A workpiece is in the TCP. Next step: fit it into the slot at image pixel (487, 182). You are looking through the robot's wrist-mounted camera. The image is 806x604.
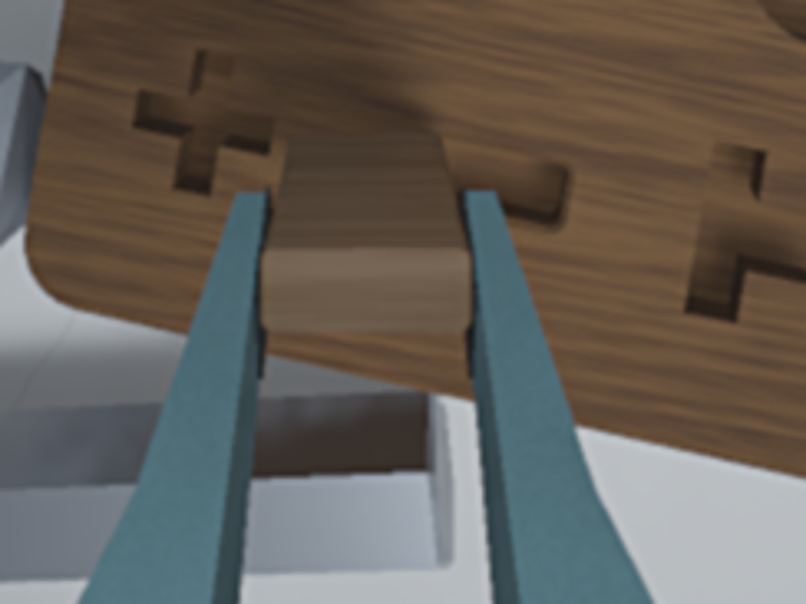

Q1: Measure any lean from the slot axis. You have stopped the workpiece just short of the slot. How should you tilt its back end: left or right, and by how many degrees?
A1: Left, 8°

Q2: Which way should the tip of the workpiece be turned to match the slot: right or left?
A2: Right

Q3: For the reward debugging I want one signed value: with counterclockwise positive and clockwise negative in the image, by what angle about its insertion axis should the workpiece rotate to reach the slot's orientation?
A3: -10°

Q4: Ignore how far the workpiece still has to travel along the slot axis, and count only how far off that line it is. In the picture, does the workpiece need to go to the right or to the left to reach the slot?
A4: It needs to go to the right.
